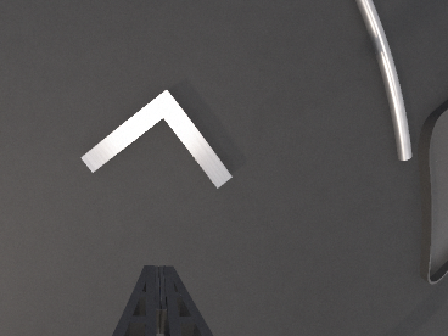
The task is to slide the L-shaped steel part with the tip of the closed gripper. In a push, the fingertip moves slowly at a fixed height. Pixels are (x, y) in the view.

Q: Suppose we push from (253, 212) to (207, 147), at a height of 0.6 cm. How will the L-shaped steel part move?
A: It slides, and turns counterclockwise by about 15° (seen from above).
